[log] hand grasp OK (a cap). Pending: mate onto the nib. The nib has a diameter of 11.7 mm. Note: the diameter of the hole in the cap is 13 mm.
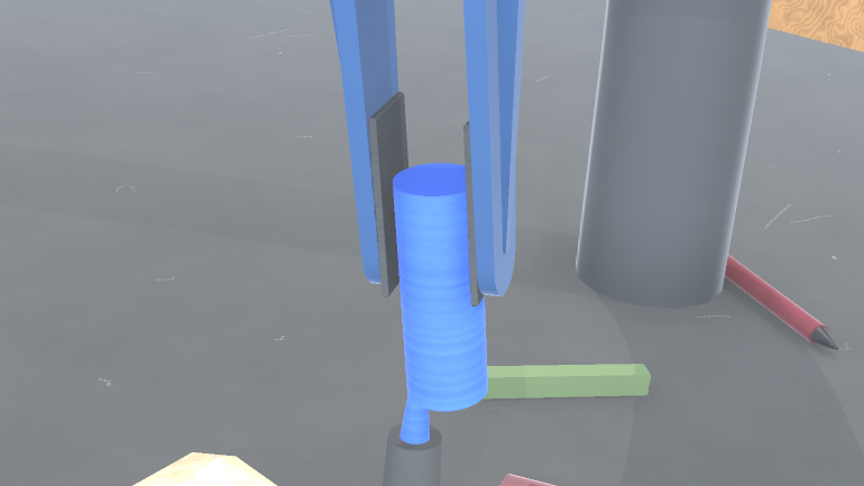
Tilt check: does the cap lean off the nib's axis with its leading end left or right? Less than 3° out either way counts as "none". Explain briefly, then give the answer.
Leading end at (447, 390)
30 mm back along its center line: (440, 247)
If it were straight, that would be at (460, 244)
The difference has a component of 19.9 px left
At about 5.57 px/mm, that's 19.9 / 5.57 = 3.6 mm
Its back end leans asin(3.6 / 30) = 7° that way, so its leading end points right
So: right
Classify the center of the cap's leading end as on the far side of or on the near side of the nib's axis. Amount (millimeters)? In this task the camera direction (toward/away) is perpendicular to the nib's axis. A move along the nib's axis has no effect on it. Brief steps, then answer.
Leading end at (447, 390), nib at (418, 390)
Gap along the axis ≈ 1.1 mm
Pushed straight on, it lands at (447, 395)
Its miss has a component of 2.9 px to the near side
Scale that way ≈ 2.56 px/mm
Offset = 2.9 / 2.56 = 1.1 mm
So: 1.1 mm to the near side
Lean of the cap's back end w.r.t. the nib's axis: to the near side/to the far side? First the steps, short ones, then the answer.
If it were straight, the cap would be seen about 61° from end-on
It's seen about 58° from end-on
Its back end leans 61 - 58 = 3° to the near side, so its leading end points to the far side
So: near side
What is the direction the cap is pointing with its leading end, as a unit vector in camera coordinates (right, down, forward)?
[0.01, 0.89, 0.45]
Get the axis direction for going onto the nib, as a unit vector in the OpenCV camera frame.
[-0.10, 0.91, 0.39]
